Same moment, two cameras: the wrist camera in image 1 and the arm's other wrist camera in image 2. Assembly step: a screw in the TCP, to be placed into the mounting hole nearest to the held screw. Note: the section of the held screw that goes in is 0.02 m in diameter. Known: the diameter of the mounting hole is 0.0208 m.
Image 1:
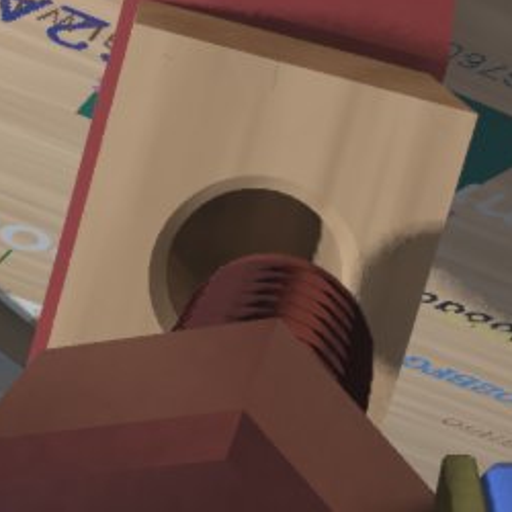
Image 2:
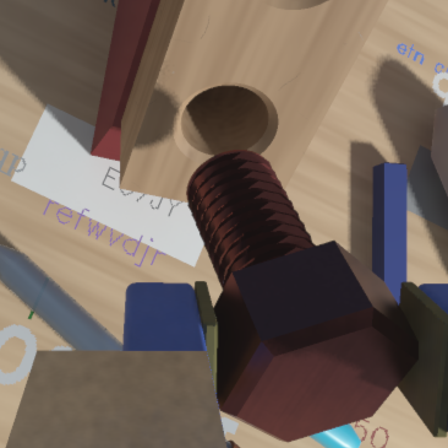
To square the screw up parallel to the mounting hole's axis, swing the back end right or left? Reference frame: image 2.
Left

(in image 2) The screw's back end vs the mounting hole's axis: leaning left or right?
Right

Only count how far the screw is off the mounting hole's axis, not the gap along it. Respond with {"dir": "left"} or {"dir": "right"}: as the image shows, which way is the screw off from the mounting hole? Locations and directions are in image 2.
{"dir": "left"}

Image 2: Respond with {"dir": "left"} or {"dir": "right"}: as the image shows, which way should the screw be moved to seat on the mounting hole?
{"dir": "right"}
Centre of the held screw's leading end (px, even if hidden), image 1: (276, 344)
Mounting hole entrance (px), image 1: (254, 279)
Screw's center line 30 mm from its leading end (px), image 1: (222, 489)
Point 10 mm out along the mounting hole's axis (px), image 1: (260, 309)
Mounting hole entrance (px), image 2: (225, 127)
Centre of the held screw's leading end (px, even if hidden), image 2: (228, 183)
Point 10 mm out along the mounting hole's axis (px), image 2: (228, 153)
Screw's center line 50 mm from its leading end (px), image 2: (316, 367)
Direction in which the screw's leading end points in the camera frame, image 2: [-0.19, -0.66, 0.72]
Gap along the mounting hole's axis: 20.3 mm
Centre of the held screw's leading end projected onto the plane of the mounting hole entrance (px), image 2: (221, 127)
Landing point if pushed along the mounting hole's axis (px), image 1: (262, 279)
